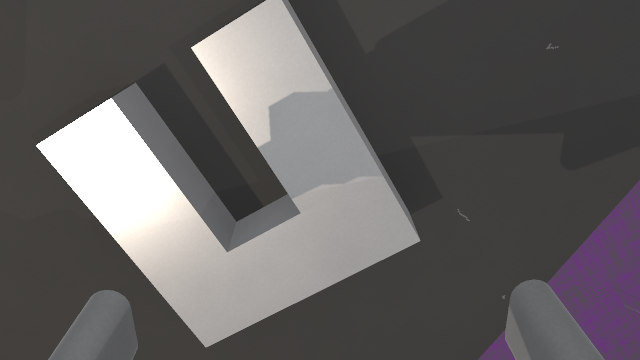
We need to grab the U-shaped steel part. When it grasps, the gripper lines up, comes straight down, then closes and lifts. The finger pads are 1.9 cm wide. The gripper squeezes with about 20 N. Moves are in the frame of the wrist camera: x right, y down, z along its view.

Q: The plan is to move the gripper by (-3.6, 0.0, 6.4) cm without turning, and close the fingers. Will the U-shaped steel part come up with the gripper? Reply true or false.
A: false
